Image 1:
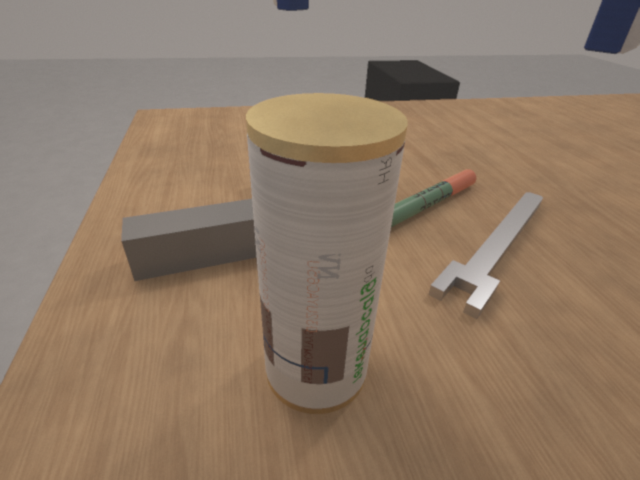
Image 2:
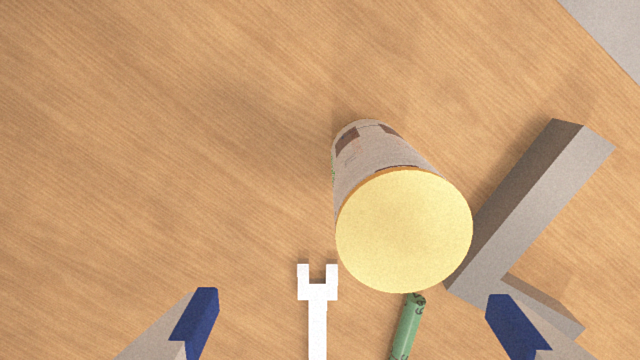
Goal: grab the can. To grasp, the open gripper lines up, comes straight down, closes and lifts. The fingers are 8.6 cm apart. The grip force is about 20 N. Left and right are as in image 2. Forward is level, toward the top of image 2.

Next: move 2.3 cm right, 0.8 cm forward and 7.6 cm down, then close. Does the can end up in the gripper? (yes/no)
yes
